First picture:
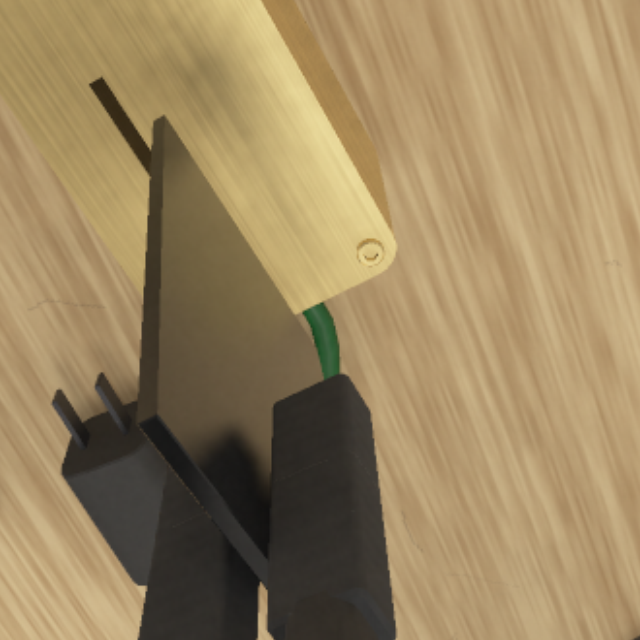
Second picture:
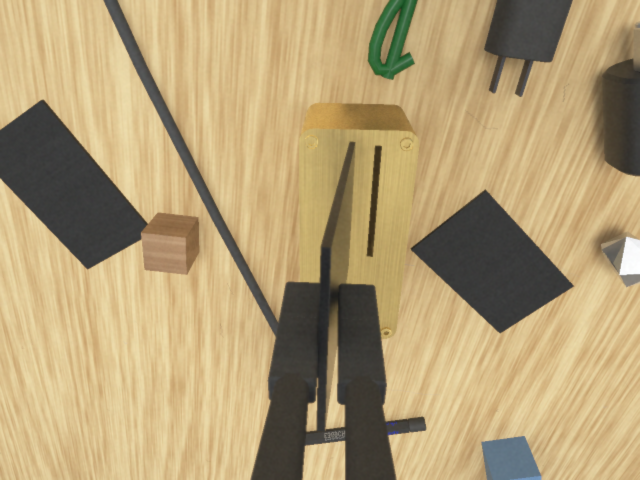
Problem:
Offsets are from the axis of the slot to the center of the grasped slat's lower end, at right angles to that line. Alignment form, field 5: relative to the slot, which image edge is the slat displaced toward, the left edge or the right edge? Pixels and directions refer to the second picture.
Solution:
Left edge
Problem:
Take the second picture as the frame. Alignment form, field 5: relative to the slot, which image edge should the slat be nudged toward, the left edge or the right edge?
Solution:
Right edge
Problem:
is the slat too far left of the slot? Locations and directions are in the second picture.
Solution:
yes
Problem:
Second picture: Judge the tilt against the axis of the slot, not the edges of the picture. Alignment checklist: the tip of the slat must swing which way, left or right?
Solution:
left
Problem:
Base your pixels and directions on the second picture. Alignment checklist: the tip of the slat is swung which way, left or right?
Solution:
right
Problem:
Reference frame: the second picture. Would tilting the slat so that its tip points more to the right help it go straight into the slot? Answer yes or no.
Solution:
no
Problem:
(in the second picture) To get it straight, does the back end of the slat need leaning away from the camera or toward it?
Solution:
Away from the camera
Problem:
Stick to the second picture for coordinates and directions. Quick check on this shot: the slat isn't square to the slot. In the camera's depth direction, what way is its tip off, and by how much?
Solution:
Away from the camera, 3°
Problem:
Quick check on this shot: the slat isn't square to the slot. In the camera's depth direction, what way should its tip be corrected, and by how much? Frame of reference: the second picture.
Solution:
Toward the camera, 3°
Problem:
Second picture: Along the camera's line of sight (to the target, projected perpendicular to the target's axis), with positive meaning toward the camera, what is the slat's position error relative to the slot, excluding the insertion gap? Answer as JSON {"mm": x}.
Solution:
{"mm": 8.7}
